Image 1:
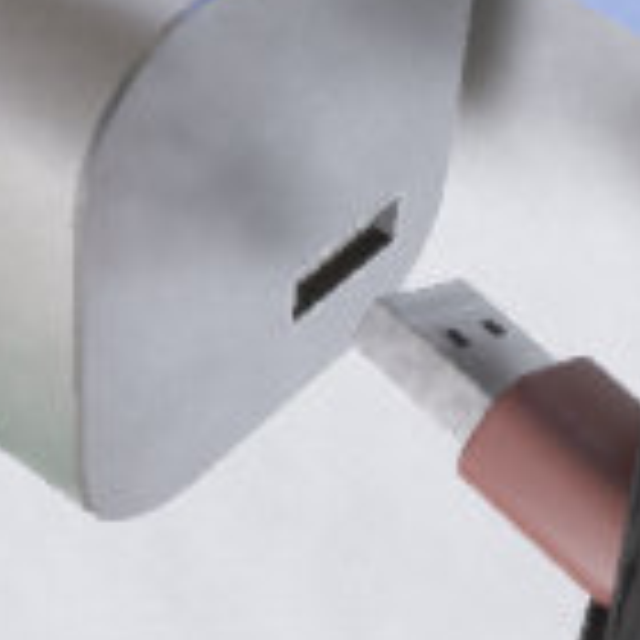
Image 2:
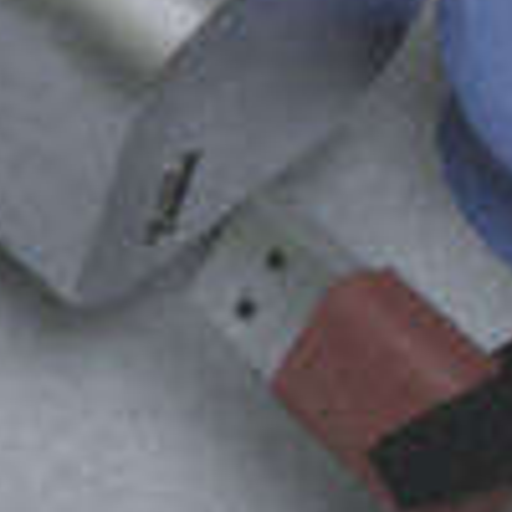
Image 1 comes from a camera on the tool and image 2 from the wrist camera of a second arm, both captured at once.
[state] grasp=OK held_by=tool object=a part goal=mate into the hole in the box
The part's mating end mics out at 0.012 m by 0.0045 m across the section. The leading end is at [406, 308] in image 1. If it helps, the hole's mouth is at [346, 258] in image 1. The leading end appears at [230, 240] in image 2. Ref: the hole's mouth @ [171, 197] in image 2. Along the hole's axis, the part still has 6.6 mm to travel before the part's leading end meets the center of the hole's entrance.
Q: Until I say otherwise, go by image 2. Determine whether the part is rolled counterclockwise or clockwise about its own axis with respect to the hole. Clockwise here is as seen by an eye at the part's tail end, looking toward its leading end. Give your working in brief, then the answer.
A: Across its leading end, its midline runs from [197, 294] to [264, 185]
Matched to the hole, that would run from [220, 284] to [241, 194]
So it's rolled about 28° clockwise
Answer: clockwise

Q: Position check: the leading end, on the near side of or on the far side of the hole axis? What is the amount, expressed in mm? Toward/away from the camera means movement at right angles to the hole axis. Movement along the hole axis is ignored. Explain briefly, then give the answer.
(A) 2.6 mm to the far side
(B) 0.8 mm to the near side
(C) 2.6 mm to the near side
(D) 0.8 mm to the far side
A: Image 2: leading end at [230, 240], hole at [171, 197]
Image 1: leading end at [406, 308], hole at [346, 258]
Let g be the gap along the axis, d the offset away from image 2's camera, and s the offset downward in image 2
s ≈ -0.5 mm
In image 2 it looks 6.1 mm out along the axis: 0.96 g + 0.27 d = 6.1
In image 1 it looks 0.8 mm across the axis (down is positive): -1.0 d + 0.07 s = 0.8
Solving: g = 6.6 mm, d = -0.8 mm
Answer: B

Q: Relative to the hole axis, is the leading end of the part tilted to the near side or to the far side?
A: far side

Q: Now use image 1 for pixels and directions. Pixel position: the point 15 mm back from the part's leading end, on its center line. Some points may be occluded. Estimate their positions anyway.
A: [551, 437]

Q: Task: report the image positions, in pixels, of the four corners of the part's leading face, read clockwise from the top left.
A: [377, 295], [462, 275], [434, 320], [347, 342]

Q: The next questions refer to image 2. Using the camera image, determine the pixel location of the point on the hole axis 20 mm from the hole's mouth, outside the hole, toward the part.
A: [347, 347]

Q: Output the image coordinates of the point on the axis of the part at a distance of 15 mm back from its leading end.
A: [353, 353]

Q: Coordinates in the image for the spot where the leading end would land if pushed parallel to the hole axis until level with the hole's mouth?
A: [173, 191]

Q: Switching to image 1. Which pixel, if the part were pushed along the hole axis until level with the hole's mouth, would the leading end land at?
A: [338, 265]

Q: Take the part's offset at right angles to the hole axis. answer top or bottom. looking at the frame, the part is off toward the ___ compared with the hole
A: bottom

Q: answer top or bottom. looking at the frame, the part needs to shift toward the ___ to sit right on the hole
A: top
